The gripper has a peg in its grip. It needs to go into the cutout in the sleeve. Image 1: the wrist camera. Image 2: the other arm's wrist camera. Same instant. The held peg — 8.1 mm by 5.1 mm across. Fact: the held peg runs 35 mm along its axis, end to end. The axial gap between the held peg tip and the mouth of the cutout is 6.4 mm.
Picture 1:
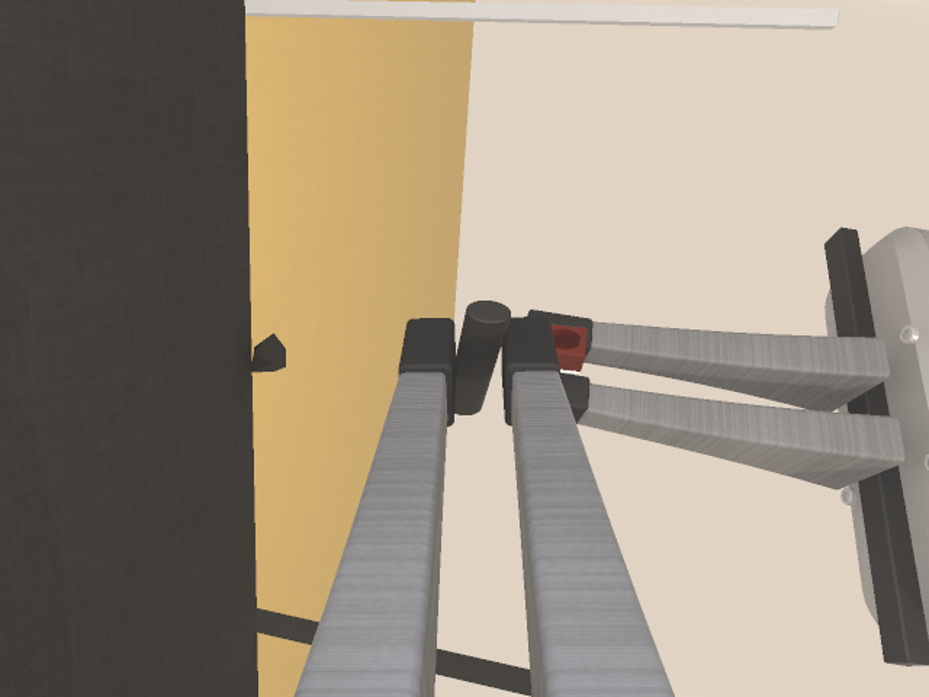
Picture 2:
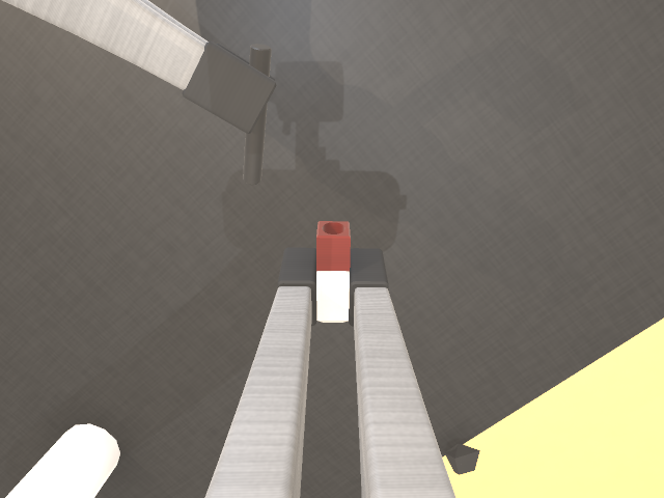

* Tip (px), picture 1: [463, 406]
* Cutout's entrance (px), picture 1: [563, 339]
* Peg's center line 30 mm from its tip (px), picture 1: [484, 326]
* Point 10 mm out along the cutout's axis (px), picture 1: [568, 318]
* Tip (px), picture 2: [252, 179]
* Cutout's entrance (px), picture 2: [333, 228]
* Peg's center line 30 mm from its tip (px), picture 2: [259, 66]
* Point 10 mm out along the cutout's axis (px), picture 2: [333, 187]
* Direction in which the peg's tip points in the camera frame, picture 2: [-0.15, 0.85, 0.51]
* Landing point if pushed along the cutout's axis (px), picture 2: [253, 201]
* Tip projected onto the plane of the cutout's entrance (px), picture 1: [464, 416]
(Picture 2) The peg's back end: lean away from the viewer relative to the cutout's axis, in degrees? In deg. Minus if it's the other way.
-9
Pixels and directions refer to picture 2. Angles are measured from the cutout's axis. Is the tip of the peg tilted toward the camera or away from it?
away
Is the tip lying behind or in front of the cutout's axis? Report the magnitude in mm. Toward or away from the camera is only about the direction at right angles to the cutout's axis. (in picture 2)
Behind, 23.5 mm
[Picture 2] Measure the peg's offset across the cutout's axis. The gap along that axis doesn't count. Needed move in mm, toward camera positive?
23.5 mm
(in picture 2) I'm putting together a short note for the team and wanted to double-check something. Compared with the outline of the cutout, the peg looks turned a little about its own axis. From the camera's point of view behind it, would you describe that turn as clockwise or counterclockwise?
Counterclockwise
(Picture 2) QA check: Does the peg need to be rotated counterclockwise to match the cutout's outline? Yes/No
No
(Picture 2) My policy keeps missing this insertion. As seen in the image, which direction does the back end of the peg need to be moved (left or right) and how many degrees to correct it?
Left, 7 degrees
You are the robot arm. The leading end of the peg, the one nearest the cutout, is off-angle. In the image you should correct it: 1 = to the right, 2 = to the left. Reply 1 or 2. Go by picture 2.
1
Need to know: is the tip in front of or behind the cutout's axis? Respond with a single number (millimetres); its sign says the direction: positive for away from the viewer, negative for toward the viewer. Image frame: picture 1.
-22.8
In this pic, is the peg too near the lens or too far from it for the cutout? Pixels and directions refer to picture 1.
Too near
